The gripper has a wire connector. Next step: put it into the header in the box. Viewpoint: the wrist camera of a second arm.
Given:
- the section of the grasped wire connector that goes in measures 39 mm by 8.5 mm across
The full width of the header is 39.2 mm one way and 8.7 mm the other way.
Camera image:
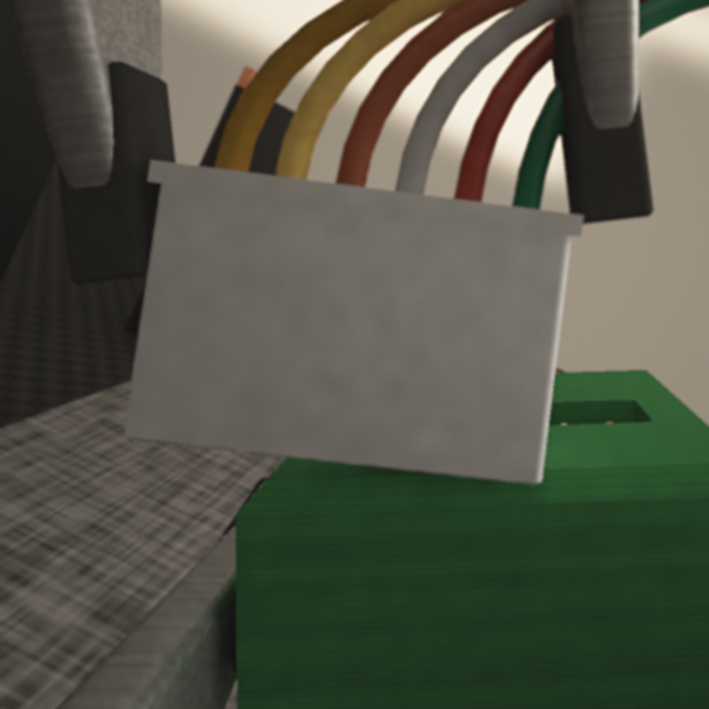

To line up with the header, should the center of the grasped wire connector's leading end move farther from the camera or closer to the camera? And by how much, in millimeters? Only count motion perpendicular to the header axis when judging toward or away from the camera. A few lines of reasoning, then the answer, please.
Leading end at (344, 445), header at (495, 414)
Gap along the axis ≈ 3.0 mm
Pushed straight in, it lands at (345, 475)
Its miss has a component of 48.2 px closer to the camera
Scale that way ≈ 3.36 px/mm
Offset = 48.2 / 3.36 = 14.3 mm
Answer: farther, 14.3 mm

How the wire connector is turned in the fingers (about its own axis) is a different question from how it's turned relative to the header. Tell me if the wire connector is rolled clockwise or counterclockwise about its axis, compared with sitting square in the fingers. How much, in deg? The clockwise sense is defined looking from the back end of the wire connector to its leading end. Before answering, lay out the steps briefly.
Across its leading end, its midline runs from (147, 423) to (538, 467)
Square in the fingers, that would run from (147, 422) to (538, 467)
So it's rolled about 0°
Answer: 0 degrees

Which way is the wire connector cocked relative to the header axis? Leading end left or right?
left

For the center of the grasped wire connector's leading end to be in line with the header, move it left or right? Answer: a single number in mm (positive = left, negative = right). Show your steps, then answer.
Leading end at (344, 445), header at (495, 414)
Gap along the axis ≈ 3.0 mm
Pushed straight in, it lands at (345, 475)
Its miss has a component of 148.2 px left
Scale that way ≈ 8.8 px/mm
Offset = 148.2 / 8.8 = 16.8 mm
Answer: -16.8

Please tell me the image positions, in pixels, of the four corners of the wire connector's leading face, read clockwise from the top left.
(118, 439), (172, 409), (534, 450), (542, 486)

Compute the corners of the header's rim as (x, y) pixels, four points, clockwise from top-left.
(351, 408), (634, 399), (654, 422), (333, 432)

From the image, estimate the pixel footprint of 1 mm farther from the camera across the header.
2.8

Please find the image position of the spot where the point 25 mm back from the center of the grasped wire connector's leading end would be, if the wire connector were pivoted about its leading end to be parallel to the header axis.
(341, 195)
